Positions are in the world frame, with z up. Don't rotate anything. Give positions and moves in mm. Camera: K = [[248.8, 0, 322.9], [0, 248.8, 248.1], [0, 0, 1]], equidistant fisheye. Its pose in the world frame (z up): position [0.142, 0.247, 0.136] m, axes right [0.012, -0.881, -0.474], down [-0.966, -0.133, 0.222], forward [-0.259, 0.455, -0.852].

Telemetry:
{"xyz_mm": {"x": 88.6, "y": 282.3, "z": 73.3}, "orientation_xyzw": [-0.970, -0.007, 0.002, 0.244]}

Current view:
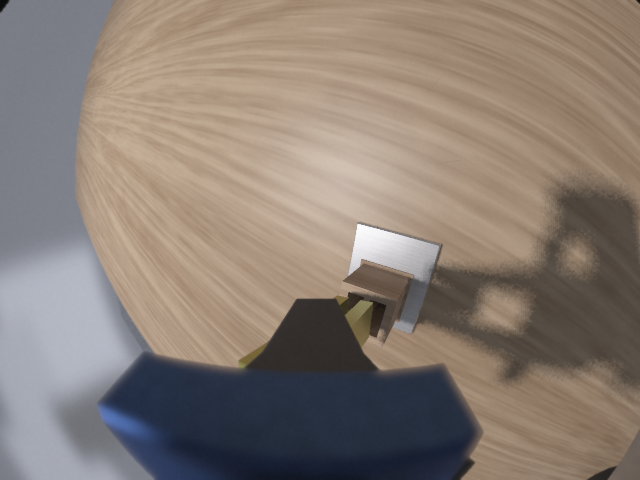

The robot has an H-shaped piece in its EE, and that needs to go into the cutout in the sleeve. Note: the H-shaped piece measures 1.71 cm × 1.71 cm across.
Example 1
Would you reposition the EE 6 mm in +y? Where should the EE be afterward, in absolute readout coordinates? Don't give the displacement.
{"x": 88.6, "y": 288.3, "z": 73.3}

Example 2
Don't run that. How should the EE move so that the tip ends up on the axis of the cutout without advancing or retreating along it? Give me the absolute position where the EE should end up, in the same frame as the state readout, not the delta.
{"x": 84.8, "y": 280.6, "z": 73.3}
